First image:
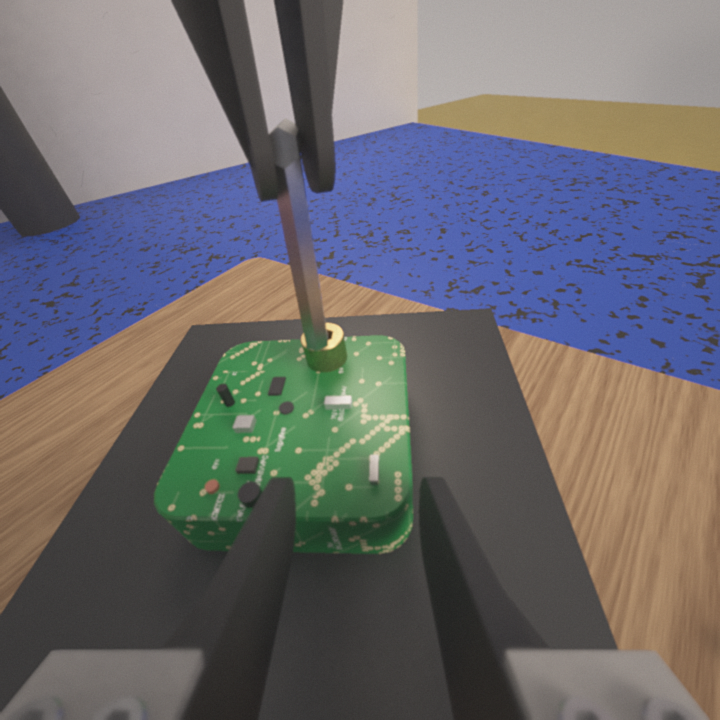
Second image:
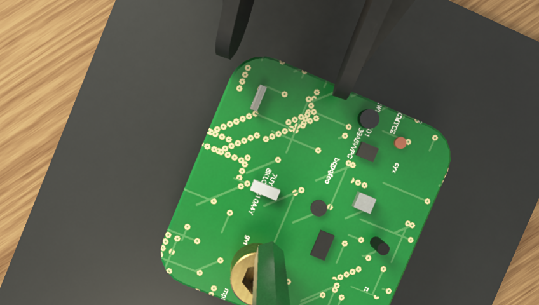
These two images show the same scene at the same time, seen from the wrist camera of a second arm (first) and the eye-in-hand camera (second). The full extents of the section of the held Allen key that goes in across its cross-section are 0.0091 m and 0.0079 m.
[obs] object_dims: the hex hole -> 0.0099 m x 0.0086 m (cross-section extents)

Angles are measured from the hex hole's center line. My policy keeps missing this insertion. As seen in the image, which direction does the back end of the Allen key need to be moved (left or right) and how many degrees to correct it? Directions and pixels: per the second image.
Right, 4 degrees
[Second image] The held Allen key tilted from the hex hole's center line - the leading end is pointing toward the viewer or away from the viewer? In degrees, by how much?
toward, 3°
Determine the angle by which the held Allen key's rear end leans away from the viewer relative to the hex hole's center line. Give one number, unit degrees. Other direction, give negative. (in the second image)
3
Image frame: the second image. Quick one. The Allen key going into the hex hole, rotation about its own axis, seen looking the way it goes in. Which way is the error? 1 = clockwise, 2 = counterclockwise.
2
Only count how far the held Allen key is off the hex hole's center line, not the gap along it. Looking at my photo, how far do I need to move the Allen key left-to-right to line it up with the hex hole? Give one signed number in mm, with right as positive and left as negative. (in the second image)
-5 mm
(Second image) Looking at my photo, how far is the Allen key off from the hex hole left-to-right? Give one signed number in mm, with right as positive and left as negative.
+5 mm
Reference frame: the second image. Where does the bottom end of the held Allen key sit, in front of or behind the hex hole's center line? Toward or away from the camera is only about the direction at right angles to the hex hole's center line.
in front
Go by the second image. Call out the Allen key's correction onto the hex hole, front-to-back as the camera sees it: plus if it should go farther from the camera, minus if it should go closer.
+8 mm
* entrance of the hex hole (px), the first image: (321, 335)
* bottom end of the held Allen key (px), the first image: (317, 344)
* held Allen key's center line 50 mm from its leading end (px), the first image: (292, 199)
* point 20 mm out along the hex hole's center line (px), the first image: (311, 291)
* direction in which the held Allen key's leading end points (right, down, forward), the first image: [0.07, 0.79, 0.62]
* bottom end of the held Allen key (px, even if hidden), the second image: (269, 254)
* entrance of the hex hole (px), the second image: (257, 279)
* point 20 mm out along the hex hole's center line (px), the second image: (261, 304)
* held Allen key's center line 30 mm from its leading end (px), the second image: (270, 296)
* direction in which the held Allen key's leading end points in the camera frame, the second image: [-0.01, -0.12, 0.99]
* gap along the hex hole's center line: 3 mm
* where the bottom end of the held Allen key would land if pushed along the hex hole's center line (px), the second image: (268, 252)
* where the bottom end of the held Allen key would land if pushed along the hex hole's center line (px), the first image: (319, 351)
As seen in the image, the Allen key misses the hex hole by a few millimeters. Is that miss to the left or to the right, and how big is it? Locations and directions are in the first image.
To the left, 2 mm
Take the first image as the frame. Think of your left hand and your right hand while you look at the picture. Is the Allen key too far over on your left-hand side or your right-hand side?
It's too far over on the left-hand side.
